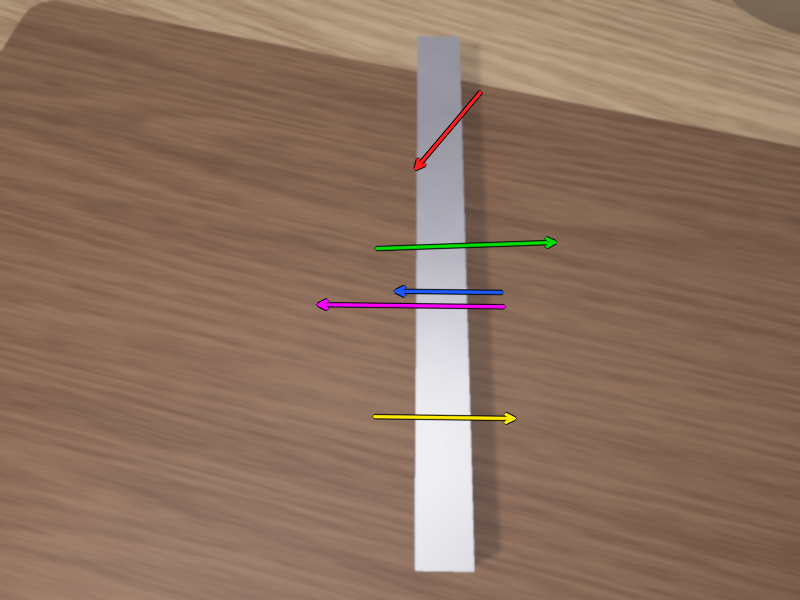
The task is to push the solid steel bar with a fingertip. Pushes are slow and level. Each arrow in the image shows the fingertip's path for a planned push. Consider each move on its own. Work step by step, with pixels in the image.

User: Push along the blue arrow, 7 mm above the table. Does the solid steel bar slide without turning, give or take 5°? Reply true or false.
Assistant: Center of mass: (439, 268)
Path: (501, 292) to (396, 291)
Looking along the push, its line passes 10 mm left of the center of mass.
Pushing on the left turns it clockwise.
Answer: false

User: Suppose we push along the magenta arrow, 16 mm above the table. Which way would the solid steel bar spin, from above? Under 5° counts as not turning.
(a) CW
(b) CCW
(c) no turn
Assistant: Center of mass: (439, 268)
Path: (503, 306) to (318, 304)
Looking along the push, its line passes 20 mm left of the center of mass.
Pushing on the left turns it clockwise.
Answer: a

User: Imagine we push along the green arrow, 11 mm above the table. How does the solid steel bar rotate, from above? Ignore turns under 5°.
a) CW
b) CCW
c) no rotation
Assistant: Center of mass: (439, 268)
Path: (376, 248) to (554, 242)
Looking along the push, its line passes 11 mm left of the center of mass.
Pushing on the left turns it clockwise.
Answer: a
